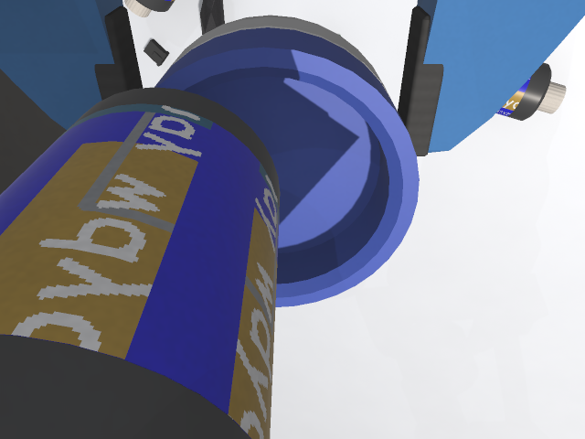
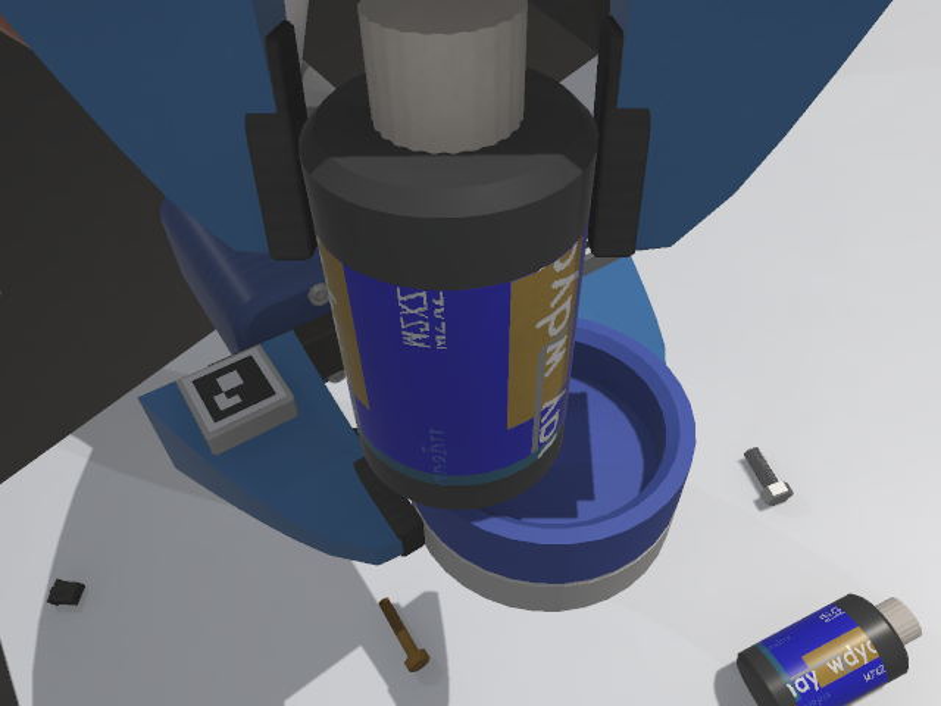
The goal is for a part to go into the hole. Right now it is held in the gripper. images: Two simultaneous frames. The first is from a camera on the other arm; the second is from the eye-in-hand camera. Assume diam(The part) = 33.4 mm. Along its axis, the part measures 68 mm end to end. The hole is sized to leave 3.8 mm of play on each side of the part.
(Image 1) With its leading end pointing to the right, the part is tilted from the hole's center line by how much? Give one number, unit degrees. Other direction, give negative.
0.0
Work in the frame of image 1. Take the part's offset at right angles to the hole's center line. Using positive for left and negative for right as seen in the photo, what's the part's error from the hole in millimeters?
+15.3 mm
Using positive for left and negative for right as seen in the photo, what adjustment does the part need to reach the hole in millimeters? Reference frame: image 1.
-15.3 mm
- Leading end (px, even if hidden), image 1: (176, 186)
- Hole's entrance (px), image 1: (269, 201)
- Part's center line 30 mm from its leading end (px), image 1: (115, 331)
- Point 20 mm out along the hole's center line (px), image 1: (262, 283)
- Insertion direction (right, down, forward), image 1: [0.00, -0.57, 0.82]
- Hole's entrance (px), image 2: (546, 412)
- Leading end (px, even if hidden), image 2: (461, 429)
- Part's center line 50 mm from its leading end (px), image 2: (449, 162)
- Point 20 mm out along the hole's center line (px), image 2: (553, 329)
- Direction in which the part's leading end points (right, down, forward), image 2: [0.02, 0.70, 0.72]
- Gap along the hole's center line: 1.9 mm
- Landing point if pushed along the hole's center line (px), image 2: (462, 436)
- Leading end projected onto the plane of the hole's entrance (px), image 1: (178, 180)
